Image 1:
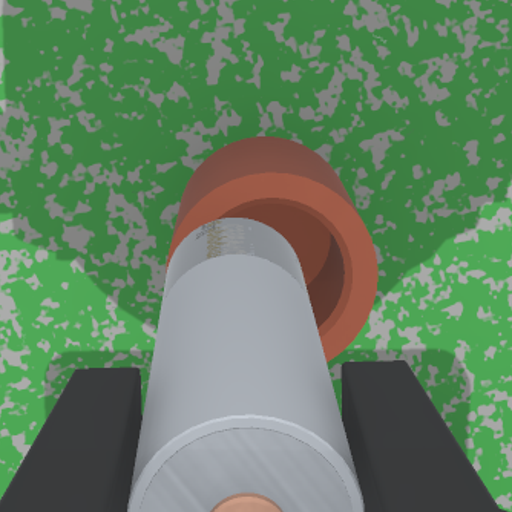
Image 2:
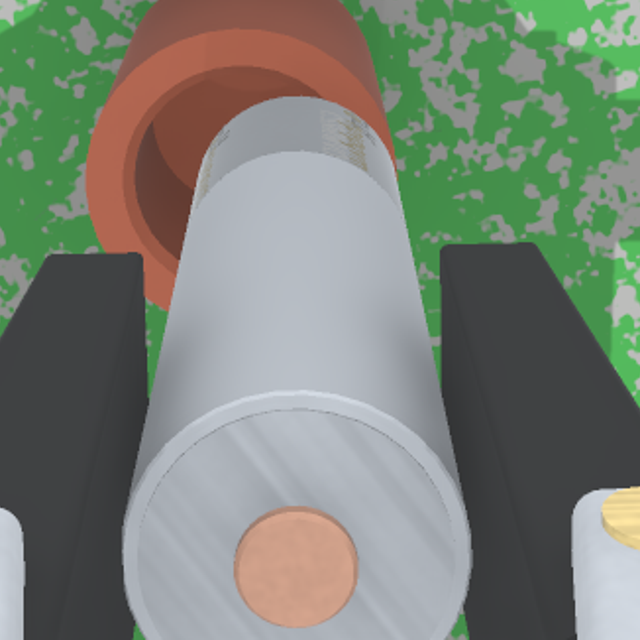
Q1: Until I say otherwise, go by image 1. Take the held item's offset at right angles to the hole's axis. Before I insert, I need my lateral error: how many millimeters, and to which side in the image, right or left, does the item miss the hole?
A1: 5.9 mm, left
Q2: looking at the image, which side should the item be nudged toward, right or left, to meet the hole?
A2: right
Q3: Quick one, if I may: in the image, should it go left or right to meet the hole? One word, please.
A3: right
